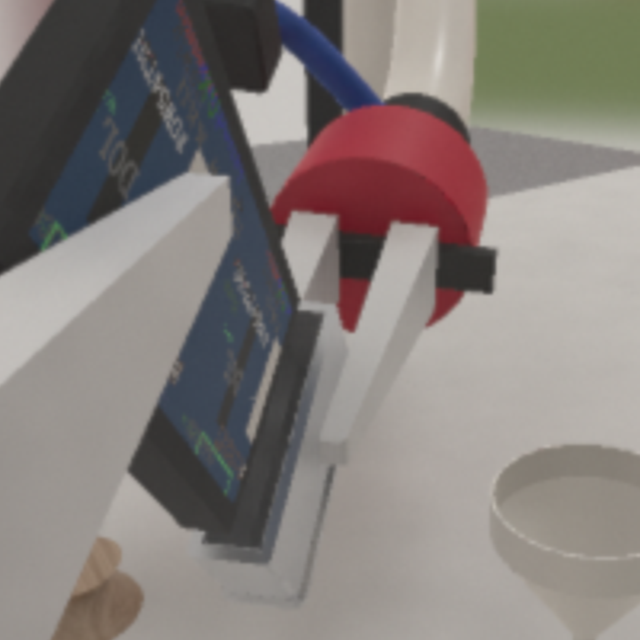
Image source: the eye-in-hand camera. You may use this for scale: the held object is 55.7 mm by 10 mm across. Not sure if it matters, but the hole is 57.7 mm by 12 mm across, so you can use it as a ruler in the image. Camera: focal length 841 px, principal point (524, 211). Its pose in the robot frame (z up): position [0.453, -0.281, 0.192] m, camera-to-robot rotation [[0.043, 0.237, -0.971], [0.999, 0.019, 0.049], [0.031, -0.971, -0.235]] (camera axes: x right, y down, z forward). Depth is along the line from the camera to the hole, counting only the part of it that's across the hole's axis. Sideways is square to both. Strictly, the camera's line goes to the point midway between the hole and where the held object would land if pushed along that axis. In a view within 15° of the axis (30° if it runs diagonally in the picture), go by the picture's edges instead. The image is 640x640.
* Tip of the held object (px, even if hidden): (247, 406)
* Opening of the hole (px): (268, 418)
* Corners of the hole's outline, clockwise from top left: (276, 309), (322, 314), (259, 548), (204, 542)
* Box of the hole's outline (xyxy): [204, 309, 322, 548]
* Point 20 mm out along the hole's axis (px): (250, 383)
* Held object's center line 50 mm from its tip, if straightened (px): (187, 294)
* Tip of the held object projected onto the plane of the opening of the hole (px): (256, 422)
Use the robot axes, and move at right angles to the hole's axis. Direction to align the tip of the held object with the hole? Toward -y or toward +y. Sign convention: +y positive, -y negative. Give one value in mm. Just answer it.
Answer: 3
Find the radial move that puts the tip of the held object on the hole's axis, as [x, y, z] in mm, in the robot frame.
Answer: [-0.7, 2.7, 0.6]
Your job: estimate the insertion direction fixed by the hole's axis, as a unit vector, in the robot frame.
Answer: [-0.65, 0.00, -0.76]
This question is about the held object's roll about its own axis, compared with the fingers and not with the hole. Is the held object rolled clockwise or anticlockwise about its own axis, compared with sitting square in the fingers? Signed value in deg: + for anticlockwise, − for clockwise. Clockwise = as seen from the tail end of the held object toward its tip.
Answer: -2
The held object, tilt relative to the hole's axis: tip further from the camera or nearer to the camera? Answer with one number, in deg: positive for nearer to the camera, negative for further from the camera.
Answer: 0
